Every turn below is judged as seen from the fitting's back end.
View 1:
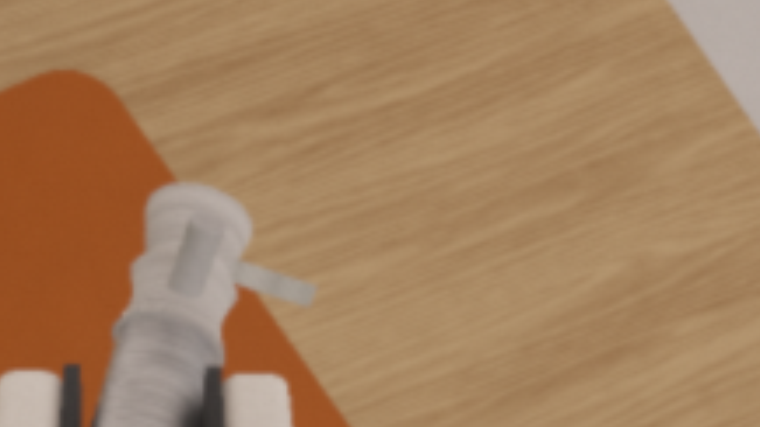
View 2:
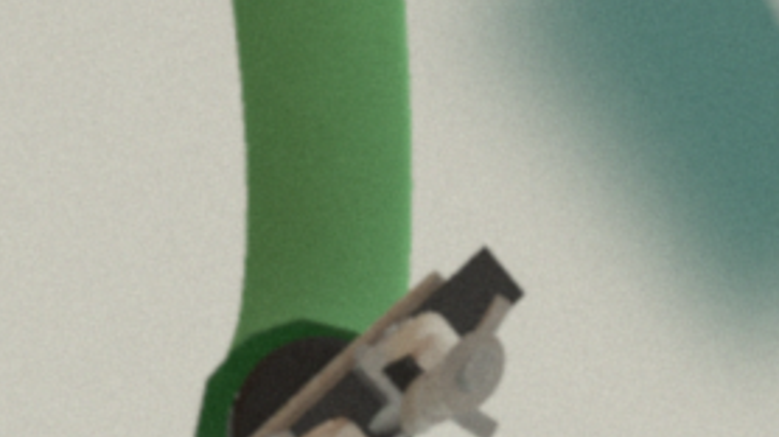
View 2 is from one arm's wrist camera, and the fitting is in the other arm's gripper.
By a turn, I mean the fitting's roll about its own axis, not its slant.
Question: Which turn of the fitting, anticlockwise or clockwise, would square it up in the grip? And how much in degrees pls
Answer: 16° anticlockwise
